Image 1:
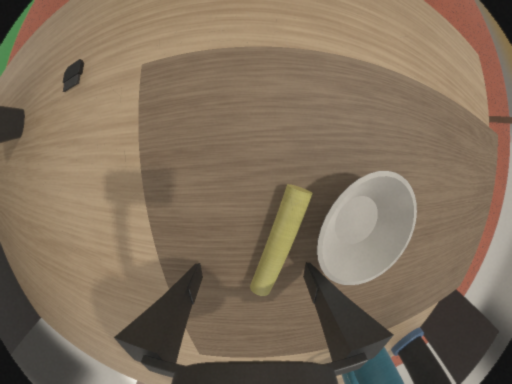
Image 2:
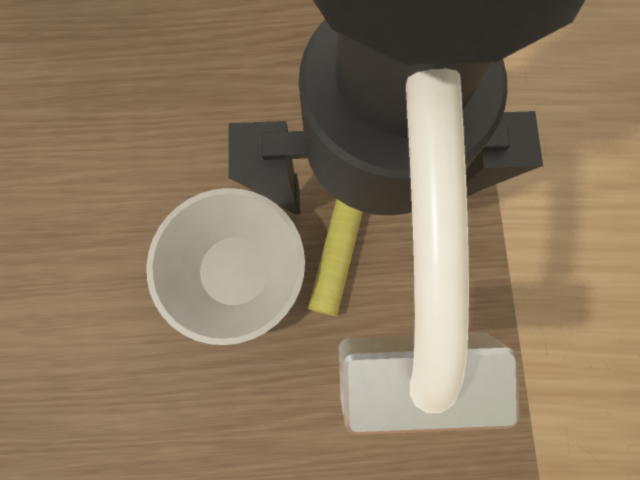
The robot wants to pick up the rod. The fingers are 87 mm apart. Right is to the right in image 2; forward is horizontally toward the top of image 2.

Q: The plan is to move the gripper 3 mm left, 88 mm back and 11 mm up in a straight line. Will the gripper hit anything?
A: Yes.
